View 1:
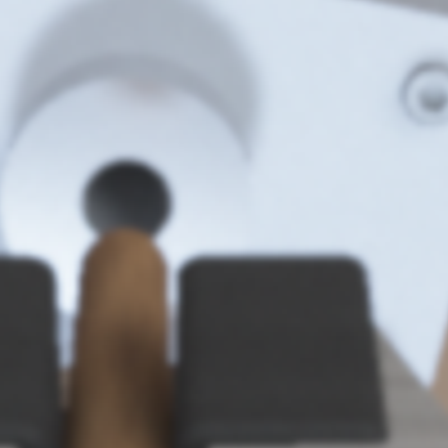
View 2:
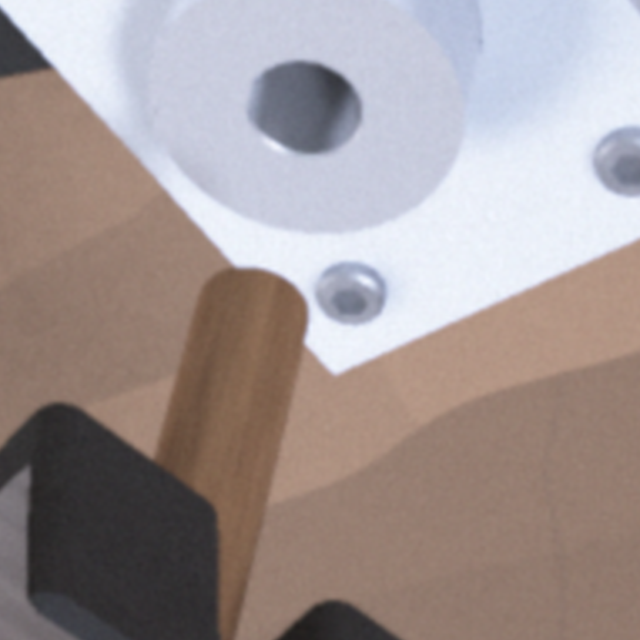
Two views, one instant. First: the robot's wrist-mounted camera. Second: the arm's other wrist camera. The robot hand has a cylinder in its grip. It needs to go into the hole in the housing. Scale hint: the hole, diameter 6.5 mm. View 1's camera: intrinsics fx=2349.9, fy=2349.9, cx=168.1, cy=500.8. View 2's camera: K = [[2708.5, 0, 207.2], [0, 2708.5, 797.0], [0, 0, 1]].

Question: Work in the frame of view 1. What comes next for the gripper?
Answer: It's lined up and straight, so push it straight in.
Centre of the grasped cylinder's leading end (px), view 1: [124, 274]
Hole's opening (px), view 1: [126, 203]
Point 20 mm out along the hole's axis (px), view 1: [121, 289]
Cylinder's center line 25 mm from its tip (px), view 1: [118, 411]
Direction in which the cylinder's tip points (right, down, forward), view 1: [-0.01, -0.39, 0.92]
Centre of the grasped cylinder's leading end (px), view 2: [253, 310]
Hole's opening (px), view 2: [305, 110]
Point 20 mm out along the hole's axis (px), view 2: [245, 353]
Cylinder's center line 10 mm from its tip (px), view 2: [219, 443]
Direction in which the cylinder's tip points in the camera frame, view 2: [0.18, -0.78, 0.60]
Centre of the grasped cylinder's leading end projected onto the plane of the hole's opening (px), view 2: [303, 109]
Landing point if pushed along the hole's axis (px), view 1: [128, 203]
